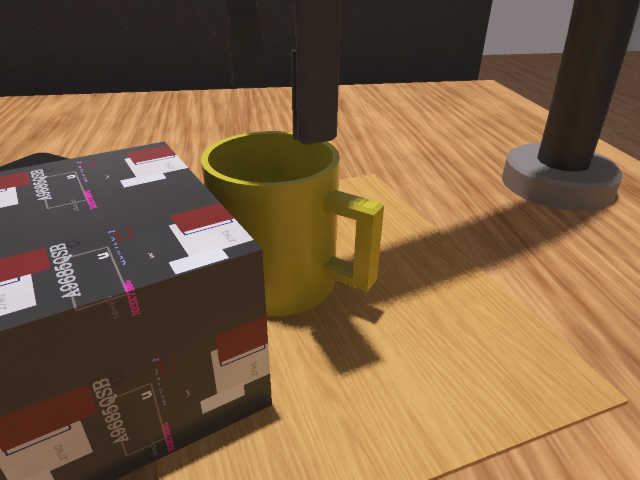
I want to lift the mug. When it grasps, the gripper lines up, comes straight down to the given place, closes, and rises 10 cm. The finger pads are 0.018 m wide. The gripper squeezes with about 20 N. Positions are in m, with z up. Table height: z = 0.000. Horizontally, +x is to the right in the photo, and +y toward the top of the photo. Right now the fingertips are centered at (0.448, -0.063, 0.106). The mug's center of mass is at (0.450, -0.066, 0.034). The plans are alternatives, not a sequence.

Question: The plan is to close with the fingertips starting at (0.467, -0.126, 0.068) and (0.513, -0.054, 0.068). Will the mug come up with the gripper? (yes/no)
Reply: no

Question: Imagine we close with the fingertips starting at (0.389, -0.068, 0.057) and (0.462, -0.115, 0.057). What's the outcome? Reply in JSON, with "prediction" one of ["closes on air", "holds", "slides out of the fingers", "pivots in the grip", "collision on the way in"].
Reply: {"prediction": "collision on the way in"}

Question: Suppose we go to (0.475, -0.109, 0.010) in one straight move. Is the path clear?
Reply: No

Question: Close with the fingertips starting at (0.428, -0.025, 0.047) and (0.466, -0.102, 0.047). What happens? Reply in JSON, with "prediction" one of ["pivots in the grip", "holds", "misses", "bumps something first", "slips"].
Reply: {"prediction": "holds"}

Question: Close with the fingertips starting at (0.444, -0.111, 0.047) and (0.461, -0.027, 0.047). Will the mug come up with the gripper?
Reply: Yes.

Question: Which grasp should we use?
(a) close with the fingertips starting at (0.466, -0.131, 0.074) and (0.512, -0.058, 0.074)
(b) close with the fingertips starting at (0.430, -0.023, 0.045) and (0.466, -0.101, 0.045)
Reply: (b)
